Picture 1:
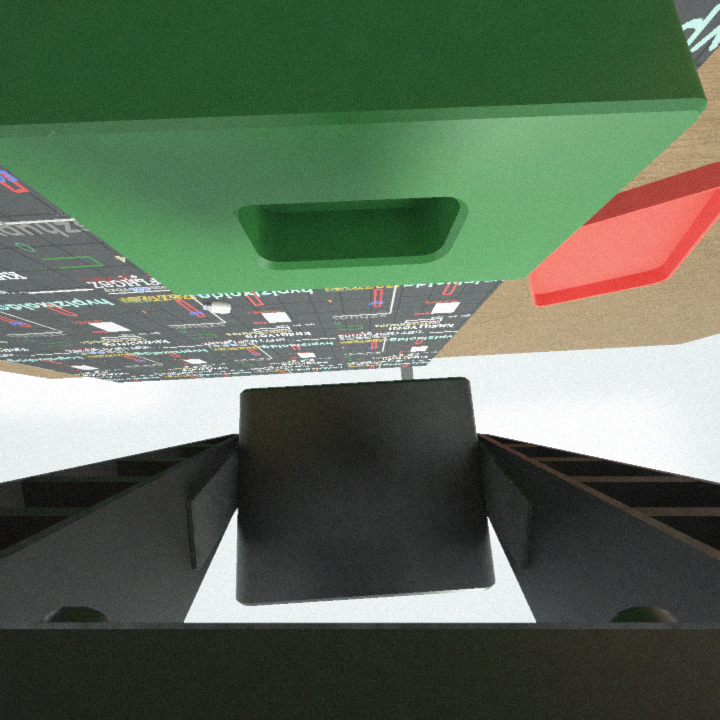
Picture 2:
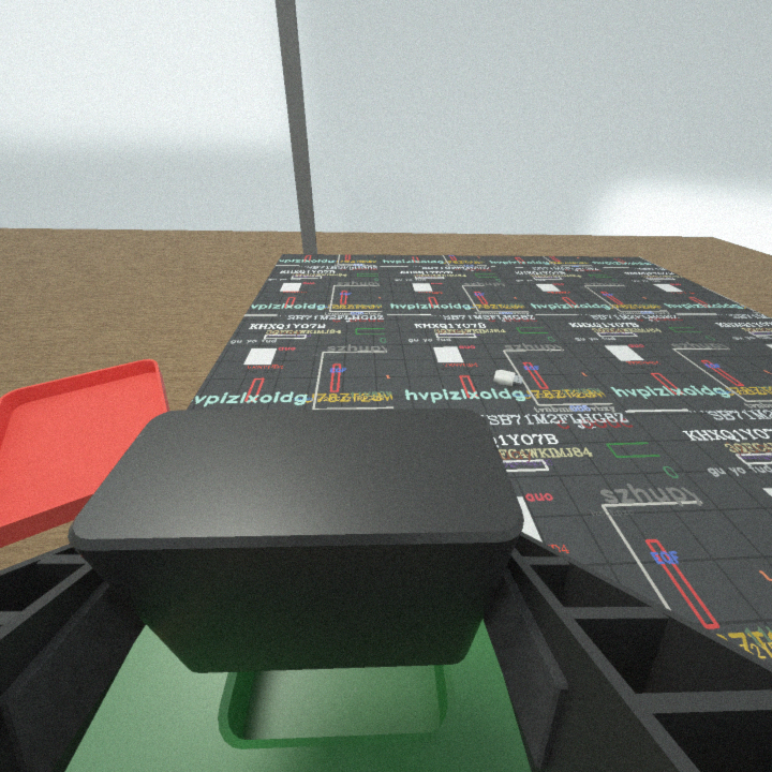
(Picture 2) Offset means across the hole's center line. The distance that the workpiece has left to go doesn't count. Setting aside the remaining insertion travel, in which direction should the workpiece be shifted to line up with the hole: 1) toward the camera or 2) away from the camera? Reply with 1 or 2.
2

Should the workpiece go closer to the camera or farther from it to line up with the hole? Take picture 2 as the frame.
Farther

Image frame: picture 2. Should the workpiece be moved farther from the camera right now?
Yes
